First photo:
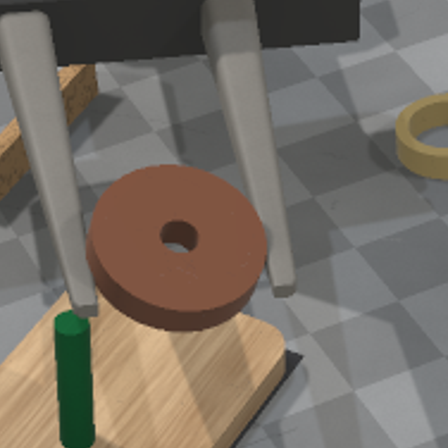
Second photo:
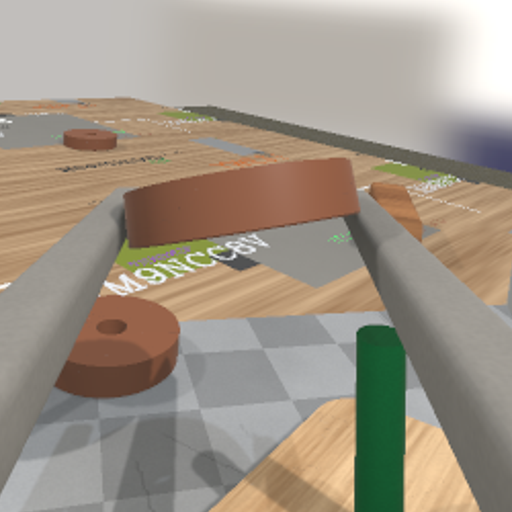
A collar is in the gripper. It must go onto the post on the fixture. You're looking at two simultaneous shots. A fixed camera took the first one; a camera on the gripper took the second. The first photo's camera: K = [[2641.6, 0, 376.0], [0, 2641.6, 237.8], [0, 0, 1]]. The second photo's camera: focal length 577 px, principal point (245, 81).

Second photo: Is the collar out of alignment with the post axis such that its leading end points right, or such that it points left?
right
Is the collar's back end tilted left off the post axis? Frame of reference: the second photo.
yes
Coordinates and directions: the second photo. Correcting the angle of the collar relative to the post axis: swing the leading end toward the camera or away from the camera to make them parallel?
away
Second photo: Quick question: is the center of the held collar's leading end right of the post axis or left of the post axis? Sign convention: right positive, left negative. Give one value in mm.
-23.7
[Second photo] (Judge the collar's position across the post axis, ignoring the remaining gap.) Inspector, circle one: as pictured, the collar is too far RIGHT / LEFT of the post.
Left
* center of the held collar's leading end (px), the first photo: (172, 258)
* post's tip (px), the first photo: (71, 322)
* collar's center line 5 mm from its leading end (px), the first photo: (176, 246)
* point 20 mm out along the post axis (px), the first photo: (68, 257)
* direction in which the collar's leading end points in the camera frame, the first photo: [-0.24, 0.57, 0.79]
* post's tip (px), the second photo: (381, 335)
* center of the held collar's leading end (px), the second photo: (245, 230)
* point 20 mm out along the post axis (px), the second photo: (383, 220)
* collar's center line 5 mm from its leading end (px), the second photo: (241, 201)
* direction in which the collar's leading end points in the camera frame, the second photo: [0.15, 0.96, -0.23]
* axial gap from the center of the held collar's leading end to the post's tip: 17.8 mm
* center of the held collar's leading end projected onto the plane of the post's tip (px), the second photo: (244, 331)
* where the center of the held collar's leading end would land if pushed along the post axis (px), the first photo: (173, 315)
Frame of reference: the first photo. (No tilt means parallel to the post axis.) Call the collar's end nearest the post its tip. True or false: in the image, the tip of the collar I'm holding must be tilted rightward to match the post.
True
